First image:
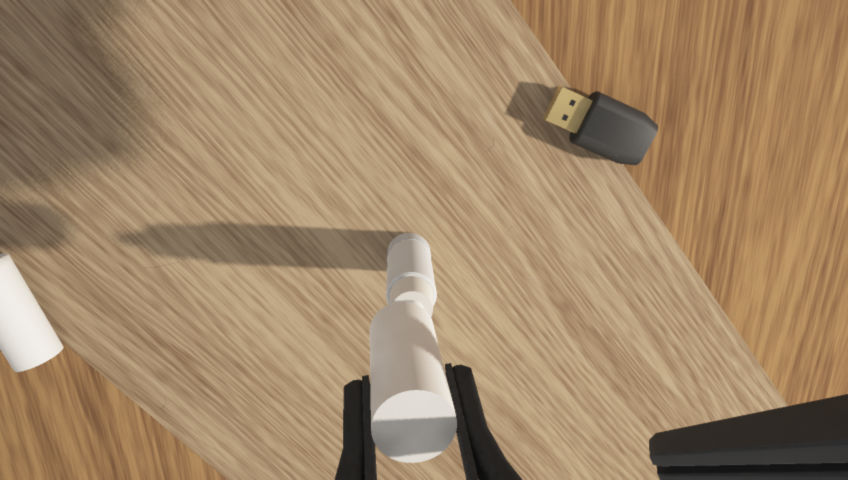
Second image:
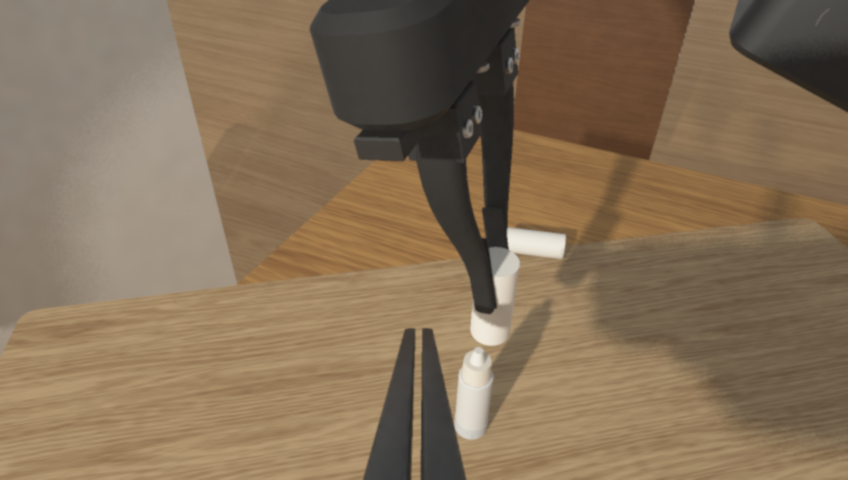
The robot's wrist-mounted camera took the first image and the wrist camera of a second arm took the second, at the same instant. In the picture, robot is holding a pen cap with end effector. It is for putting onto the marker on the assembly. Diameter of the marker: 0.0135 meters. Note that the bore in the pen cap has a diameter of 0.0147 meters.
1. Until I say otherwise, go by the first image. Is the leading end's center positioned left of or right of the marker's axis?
Left
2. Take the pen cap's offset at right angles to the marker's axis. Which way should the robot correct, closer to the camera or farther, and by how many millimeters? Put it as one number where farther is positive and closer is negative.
+3.1 mm
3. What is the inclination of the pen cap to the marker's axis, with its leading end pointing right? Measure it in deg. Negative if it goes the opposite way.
-3
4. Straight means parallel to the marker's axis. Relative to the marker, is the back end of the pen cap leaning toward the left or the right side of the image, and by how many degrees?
Toward the right side, 3 degrees
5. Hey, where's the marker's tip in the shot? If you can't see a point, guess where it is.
(412, 320)
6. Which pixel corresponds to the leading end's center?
(401, 330)
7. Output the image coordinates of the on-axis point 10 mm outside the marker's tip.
(413, 338)
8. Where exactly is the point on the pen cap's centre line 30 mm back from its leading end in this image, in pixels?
(410, 397)
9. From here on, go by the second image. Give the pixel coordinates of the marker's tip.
(478, 350)
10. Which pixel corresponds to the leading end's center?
(490, 330)
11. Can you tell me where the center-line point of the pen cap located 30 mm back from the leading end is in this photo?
(495, 280)
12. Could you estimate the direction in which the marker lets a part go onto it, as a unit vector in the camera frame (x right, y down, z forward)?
[-0.01, 0.79, 0.62]
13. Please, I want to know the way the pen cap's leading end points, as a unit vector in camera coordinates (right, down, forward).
[0.01, 0.76, 0.65]
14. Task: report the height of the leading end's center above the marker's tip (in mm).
11.2 mm
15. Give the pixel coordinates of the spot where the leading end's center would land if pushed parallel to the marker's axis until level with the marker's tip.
(488, 348)
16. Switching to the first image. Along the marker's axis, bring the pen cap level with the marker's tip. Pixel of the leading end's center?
(401, 311)
